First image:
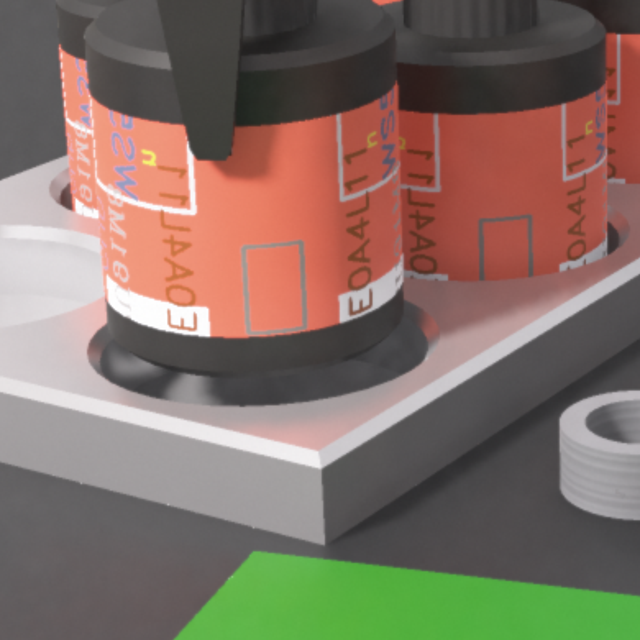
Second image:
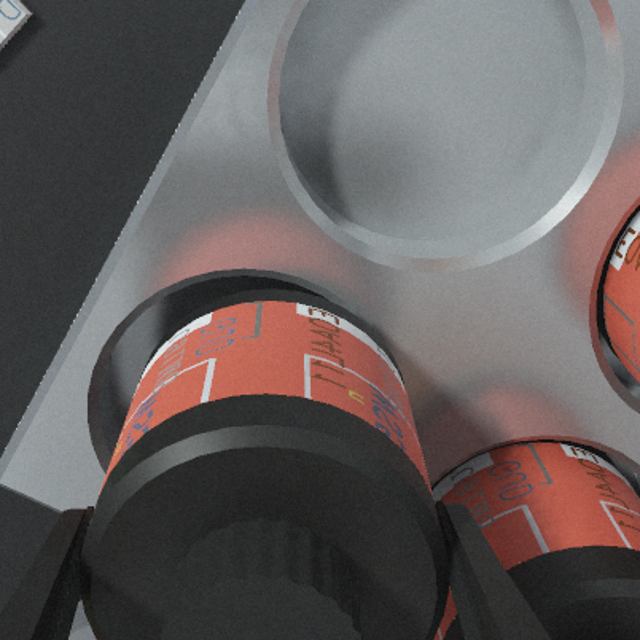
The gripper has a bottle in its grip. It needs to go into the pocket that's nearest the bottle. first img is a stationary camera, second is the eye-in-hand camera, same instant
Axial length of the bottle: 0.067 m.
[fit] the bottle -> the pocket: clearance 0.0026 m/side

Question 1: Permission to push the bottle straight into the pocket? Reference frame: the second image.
Not yet. Move the bottle 5.1 mm left and 1.9 mm farther from the camera. Then guide it straight in.
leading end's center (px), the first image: (257, 324)
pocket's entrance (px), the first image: (264, 339)
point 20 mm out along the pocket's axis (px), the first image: (258, 229)
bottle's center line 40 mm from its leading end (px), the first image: (245, 103)
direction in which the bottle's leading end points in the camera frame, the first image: [0.00, 0.92, 0.39]
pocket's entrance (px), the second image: (245, 418)
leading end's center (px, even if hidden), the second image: (272, 411)
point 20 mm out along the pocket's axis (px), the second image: (243, 471)
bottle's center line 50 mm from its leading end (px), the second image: (265, 575)
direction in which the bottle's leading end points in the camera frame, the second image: [-0.01, -0.40, 0.92]
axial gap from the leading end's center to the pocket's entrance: 0.9 mm
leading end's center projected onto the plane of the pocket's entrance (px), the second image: (272, 409)
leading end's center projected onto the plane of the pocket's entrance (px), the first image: (257, 329)
